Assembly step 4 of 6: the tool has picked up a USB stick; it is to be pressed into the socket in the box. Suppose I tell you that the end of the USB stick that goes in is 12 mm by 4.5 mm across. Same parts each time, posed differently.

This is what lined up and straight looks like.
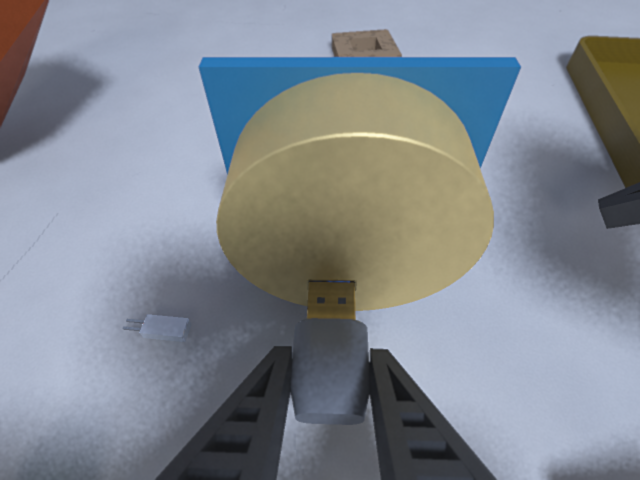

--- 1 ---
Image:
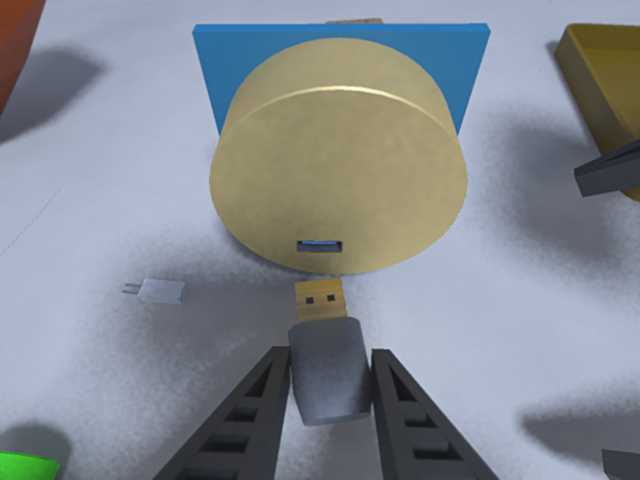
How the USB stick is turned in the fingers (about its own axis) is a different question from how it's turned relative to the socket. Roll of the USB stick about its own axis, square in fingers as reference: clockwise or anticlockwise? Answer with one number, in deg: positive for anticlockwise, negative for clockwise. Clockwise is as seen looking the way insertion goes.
0

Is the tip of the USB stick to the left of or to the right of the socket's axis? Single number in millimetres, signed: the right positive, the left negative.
0

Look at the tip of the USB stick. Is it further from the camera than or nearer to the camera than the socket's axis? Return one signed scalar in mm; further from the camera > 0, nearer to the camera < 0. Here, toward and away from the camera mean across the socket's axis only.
0

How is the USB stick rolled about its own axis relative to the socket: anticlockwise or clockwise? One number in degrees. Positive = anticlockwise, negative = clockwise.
0
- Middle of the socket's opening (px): (319,246)

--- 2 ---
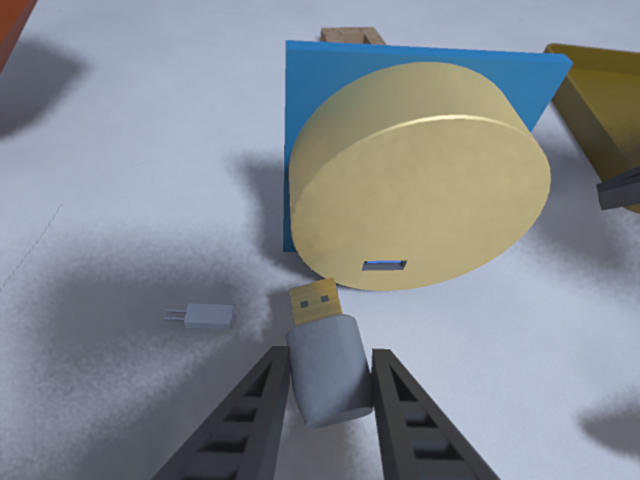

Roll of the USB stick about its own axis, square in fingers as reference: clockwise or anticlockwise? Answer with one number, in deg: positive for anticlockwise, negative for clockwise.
+11

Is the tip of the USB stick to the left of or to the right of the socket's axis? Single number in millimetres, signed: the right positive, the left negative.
-20

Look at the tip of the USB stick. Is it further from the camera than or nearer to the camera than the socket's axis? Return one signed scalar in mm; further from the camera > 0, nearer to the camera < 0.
-4

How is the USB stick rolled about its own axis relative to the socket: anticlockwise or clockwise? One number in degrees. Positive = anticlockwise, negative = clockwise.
+17
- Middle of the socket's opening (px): (384,265)

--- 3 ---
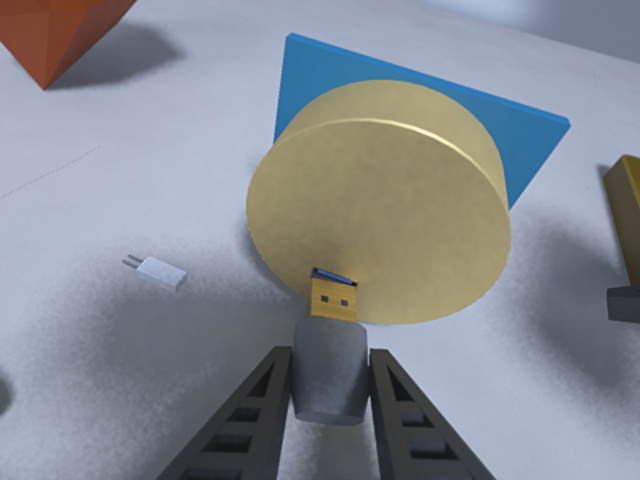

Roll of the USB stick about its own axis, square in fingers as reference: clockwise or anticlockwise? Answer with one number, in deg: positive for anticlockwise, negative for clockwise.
-20

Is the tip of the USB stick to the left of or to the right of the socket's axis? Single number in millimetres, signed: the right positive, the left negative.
0

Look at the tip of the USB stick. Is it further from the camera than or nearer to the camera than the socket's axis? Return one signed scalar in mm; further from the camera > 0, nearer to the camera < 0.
0

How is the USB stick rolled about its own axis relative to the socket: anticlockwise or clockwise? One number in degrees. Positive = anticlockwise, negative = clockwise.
-9
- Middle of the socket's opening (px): (333,280)

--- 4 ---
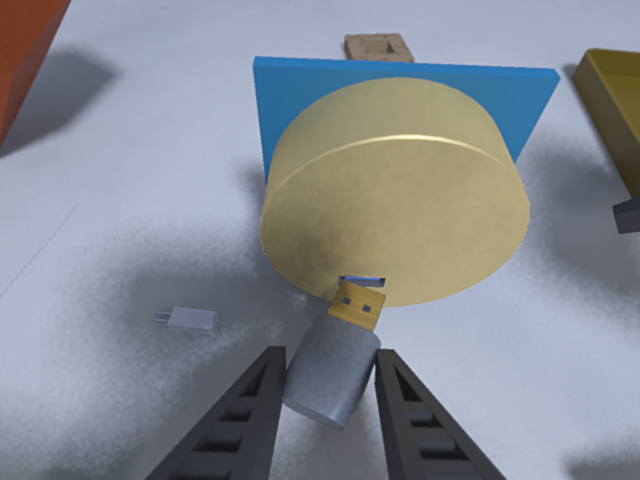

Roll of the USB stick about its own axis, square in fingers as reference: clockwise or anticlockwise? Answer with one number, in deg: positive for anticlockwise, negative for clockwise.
0

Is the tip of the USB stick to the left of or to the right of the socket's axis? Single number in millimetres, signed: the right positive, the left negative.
0

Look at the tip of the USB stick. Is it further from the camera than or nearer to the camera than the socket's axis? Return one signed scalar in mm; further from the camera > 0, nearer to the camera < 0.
-2

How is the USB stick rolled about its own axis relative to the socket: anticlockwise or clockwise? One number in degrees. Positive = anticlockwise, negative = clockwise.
+2
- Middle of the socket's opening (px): (362,281)

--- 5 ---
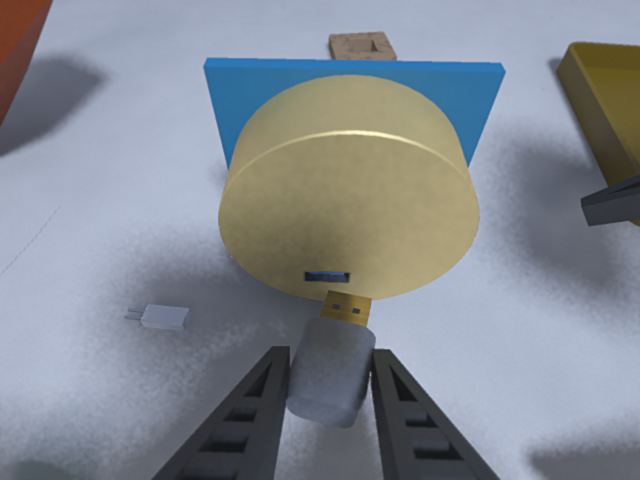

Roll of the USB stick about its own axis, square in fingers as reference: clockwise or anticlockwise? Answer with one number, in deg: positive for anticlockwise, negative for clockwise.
-1

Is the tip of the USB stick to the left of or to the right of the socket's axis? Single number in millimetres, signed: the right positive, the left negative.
+6

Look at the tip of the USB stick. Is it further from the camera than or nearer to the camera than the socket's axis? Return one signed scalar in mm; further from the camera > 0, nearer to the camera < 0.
+2

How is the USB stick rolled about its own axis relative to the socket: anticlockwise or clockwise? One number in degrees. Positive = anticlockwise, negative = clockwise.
+1
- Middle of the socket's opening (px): (326,277)

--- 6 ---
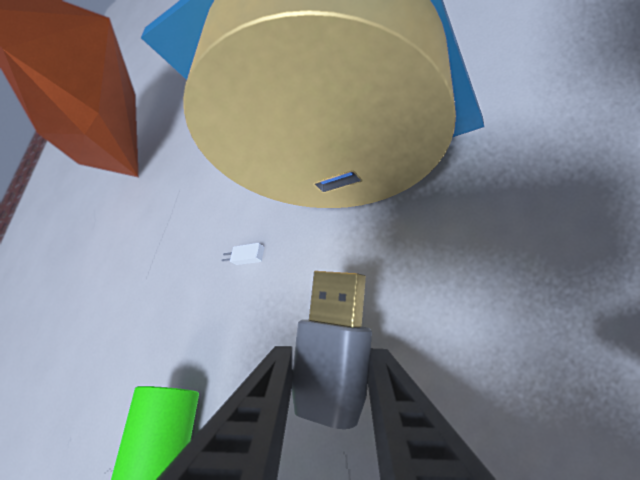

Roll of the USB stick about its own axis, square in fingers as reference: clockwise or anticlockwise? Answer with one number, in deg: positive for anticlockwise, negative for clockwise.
+30

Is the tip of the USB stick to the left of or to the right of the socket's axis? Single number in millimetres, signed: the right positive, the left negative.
+2

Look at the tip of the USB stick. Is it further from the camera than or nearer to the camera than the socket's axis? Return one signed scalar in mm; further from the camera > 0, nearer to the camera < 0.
-2

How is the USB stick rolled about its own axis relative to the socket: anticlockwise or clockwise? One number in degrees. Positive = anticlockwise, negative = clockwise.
-2
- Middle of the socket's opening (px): (337,182)

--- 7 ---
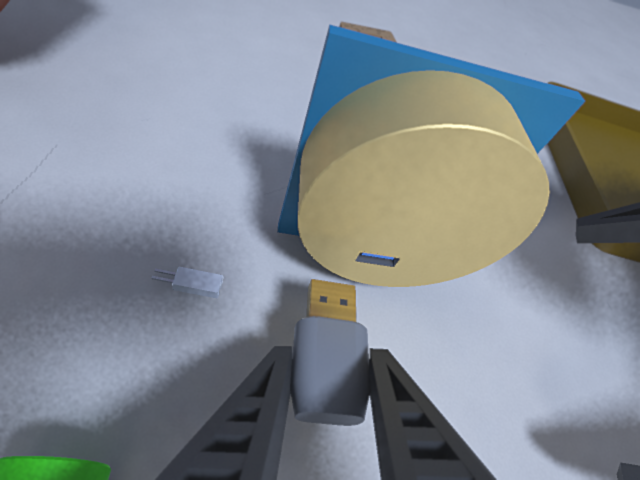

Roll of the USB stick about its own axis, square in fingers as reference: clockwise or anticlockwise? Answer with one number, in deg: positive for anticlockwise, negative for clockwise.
-14

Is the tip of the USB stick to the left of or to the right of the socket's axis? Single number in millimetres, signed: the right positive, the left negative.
-13

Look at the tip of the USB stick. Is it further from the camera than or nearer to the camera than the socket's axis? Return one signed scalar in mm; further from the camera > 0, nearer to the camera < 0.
-5

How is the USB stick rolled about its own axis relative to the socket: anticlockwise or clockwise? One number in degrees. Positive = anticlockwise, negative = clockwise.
+1
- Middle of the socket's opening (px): (377,259)
